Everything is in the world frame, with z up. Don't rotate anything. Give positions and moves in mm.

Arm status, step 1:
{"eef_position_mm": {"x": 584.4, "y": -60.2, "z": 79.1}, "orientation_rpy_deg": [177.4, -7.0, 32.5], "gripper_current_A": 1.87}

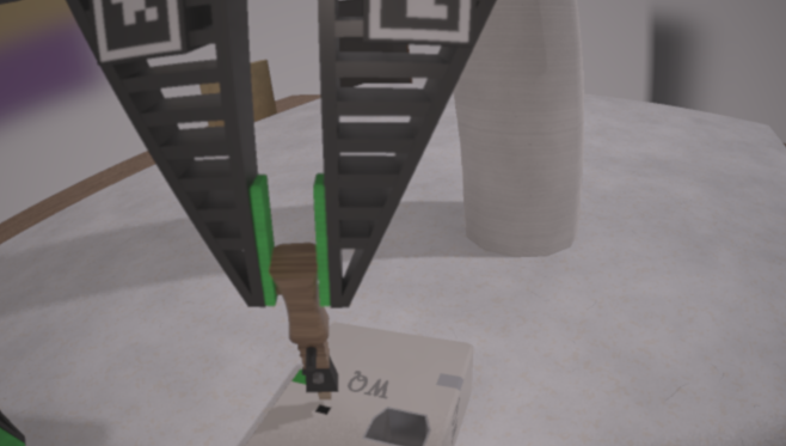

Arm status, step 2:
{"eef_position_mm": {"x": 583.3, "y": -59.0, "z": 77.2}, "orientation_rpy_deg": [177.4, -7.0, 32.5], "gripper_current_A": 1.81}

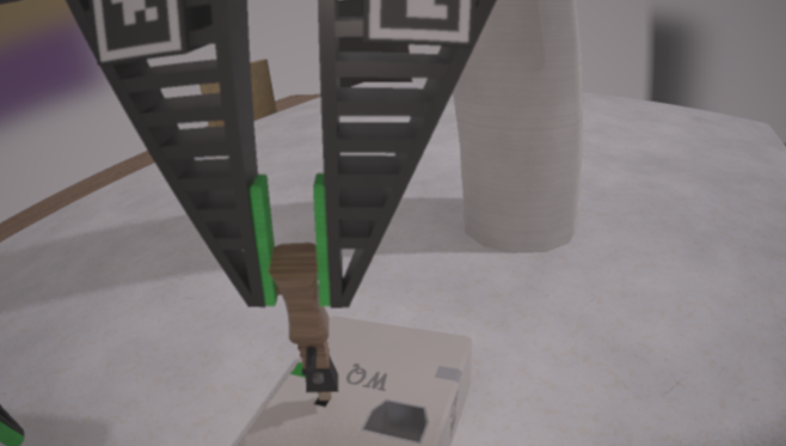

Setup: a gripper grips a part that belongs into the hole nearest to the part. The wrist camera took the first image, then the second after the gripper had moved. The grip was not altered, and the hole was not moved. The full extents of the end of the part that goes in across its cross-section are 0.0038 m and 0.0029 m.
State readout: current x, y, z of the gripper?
{"x": 583.3, "y": -59.0, "z": 77.2}
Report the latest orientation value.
[177.4, -7.0, 32.5]
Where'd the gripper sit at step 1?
{"x": 584.4, "y": -60.2, "z": 79.1}
